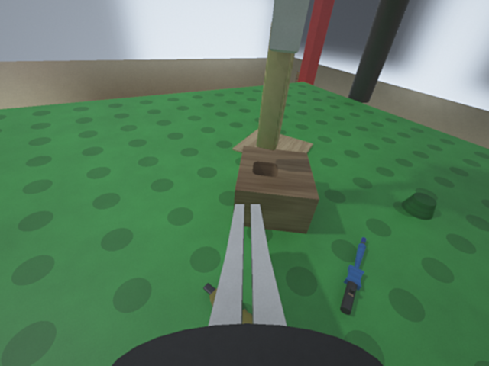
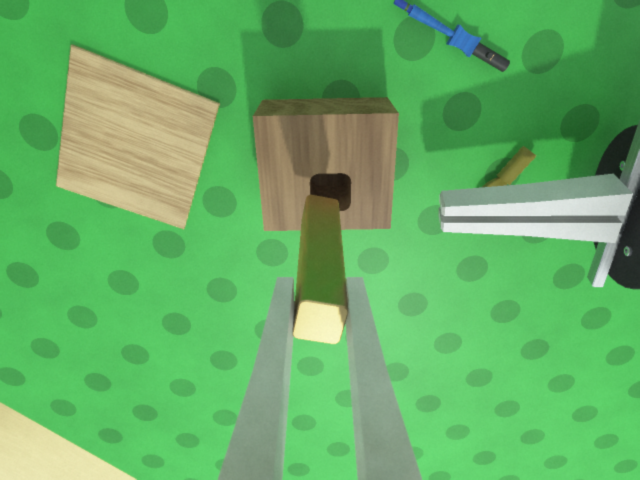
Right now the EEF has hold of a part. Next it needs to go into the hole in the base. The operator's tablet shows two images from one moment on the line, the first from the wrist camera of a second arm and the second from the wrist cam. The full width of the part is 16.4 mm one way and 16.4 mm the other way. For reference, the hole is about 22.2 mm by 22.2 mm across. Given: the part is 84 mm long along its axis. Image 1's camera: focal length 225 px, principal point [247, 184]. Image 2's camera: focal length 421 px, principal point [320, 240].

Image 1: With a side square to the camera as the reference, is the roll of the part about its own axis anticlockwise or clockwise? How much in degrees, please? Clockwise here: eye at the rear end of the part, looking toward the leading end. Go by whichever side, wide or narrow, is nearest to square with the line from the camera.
clockwise, 9°
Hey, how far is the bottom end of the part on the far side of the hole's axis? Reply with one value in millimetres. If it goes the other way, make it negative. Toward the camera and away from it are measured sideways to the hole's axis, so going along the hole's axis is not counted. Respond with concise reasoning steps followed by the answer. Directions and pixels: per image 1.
Image 1: leading end at [267, 144], hole at [265, 168]
Image 2: leading end at [319, 211], hole at [330, 192]
Let g be the gap along the axis, d the offset away from image 1's camera, and s the offset to the right in image 1
s ≈ -1.5 mm
In image 1 it looks 20.2 mm out along the axis: 0.84 g + 0.54 d = 20.2
In image 2 it looks -5.8 mm across the axis (right is positive): -0.99 d + 0.11 s = -5.8
Solving: g = 20.4 mm, d = 5.7 mm
=> 5.7
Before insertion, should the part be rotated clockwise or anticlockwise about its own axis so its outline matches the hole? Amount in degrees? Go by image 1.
anticlockwise, 13°
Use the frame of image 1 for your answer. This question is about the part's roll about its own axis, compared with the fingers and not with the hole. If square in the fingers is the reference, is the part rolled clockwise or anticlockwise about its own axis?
clockwise
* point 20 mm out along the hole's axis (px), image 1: [268, 148]
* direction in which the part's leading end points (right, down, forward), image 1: [-0.09, 0.79, 0.61]
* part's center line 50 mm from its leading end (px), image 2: [319, 266]
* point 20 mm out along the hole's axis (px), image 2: [331, 208]
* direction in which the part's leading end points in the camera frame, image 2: [0.00, -0.49, 0.87]
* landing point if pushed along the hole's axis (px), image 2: [320, 195]
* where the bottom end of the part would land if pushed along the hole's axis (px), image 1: [264, 165]
